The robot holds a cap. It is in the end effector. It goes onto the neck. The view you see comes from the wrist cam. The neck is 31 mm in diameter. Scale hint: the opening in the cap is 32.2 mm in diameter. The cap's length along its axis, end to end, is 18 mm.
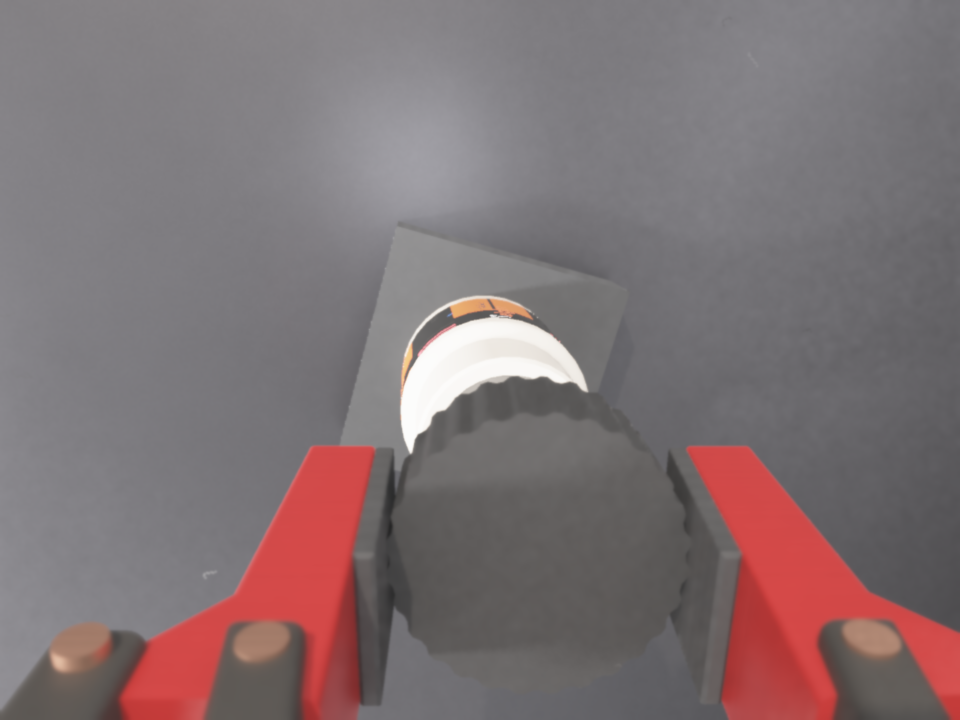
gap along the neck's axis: 23.1 mm
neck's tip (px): (508, 448)

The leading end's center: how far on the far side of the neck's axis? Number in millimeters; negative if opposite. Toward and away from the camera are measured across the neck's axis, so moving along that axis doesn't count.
0.0
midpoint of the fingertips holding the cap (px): (529, 513)

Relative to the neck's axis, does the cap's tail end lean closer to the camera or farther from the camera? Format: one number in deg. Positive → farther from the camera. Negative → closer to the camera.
-1

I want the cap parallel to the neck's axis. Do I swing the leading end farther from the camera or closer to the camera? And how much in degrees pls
1 degree closer
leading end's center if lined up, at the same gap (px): (527, 501)
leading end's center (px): (527, 501)

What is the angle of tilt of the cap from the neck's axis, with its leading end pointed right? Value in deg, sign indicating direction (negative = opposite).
4

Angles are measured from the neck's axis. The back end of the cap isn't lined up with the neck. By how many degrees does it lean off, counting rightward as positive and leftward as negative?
-4°
